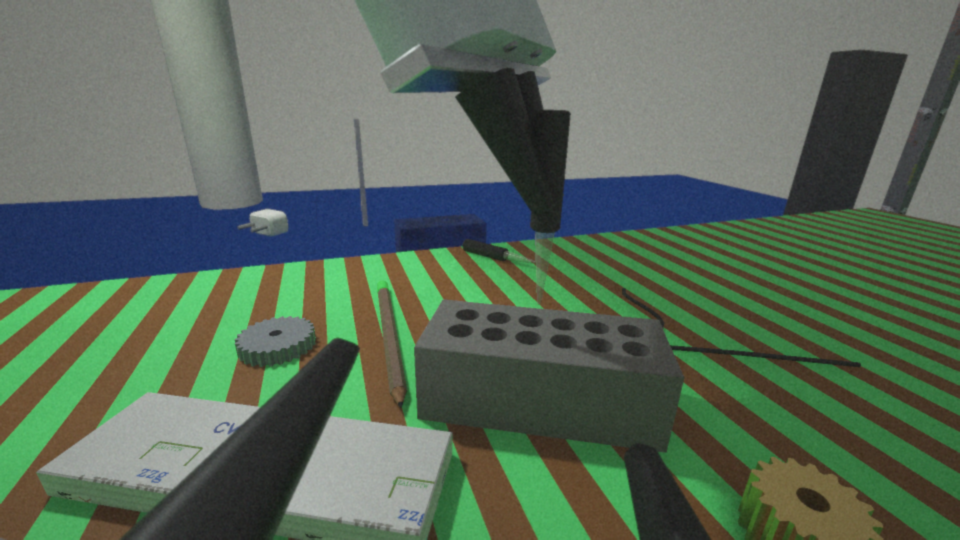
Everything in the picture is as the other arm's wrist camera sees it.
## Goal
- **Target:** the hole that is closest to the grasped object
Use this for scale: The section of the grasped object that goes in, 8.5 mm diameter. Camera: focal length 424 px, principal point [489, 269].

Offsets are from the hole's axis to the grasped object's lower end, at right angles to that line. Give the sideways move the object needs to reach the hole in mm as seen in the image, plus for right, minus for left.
-3.6 mm

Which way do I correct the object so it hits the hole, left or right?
left

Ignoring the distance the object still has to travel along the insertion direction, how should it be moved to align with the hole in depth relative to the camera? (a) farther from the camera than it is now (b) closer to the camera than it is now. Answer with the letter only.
b

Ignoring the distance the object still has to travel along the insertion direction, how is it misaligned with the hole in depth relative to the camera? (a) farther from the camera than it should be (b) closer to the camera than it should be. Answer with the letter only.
a
